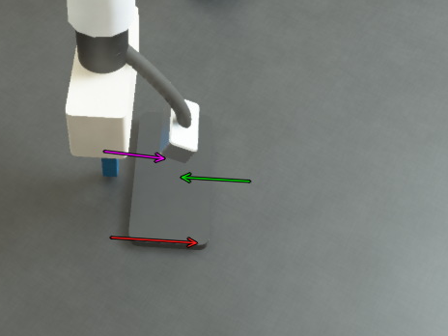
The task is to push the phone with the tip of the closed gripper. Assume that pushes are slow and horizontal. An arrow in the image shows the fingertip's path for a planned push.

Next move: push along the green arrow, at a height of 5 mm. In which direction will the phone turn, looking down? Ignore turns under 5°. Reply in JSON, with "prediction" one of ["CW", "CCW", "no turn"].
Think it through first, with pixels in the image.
The push goes from (249, 181) to (182, 177).
In the image, it goes mostly left.
The center of mass is at (172, 176).
The push's line passes through the center of mass.
Pushing left, through the center of mass, slides it with almost no turn.
Answer: {"prediction": "no turn"}
